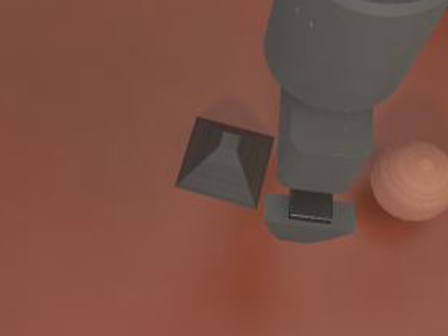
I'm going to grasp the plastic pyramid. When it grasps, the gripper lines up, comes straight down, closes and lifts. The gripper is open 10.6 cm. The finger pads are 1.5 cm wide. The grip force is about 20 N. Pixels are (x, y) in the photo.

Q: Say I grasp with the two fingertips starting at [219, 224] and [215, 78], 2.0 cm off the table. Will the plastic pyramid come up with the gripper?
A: No.
